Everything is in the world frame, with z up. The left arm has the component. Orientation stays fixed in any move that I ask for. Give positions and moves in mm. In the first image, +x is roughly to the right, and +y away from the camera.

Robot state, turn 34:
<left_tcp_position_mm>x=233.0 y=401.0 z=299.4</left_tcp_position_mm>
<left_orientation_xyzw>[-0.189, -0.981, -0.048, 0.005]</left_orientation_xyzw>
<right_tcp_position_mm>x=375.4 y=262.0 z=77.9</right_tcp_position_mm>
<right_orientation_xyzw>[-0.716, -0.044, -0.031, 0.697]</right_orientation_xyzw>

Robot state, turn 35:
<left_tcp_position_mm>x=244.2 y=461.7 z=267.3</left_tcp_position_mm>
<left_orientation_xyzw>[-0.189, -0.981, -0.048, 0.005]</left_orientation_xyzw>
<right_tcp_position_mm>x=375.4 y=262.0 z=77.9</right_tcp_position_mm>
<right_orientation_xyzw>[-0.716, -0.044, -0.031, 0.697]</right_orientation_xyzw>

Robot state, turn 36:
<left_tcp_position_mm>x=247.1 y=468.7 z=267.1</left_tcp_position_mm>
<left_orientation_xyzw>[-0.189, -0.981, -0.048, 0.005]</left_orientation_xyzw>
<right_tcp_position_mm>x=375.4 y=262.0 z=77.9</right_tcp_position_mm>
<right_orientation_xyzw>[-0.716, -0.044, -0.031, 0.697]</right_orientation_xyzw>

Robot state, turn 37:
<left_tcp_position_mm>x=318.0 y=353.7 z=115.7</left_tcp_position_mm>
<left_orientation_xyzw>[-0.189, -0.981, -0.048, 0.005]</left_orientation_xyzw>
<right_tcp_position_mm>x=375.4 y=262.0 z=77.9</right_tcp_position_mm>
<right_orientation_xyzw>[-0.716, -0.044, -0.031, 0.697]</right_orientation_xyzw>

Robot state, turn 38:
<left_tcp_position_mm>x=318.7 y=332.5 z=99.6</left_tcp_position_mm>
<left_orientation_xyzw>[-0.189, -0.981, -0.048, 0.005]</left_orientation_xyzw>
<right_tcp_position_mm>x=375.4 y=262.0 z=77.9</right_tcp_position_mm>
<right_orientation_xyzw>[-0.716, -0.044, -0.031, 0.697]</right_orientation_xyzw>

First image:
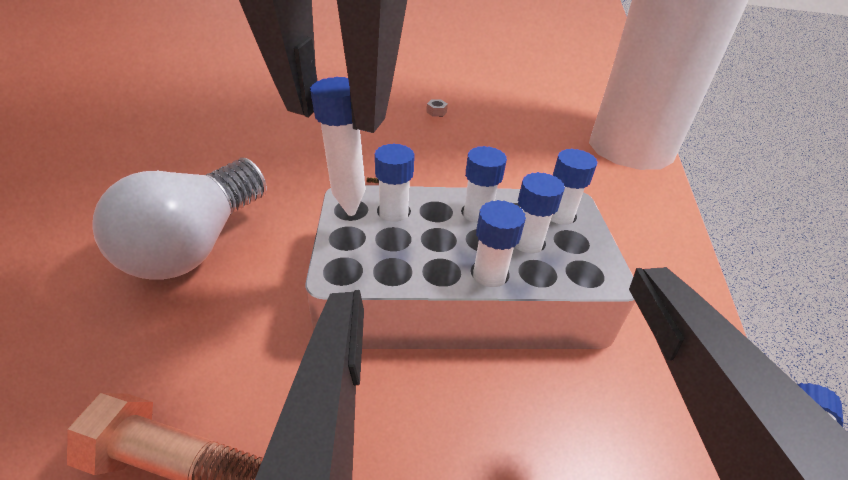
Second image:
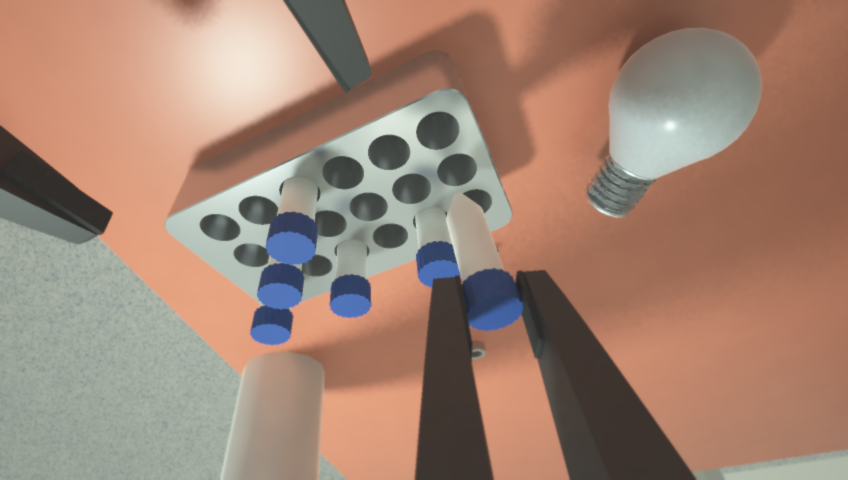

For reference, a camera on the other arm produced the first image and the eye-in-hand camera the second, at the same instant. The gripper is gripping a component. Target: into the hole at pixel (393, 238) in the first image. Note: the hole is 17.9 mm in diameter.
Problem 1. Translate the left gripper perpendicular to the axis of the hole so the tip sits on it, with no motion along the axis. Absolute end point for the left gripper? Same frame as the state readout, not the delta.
x=338.5 y=330.3 z=99.6
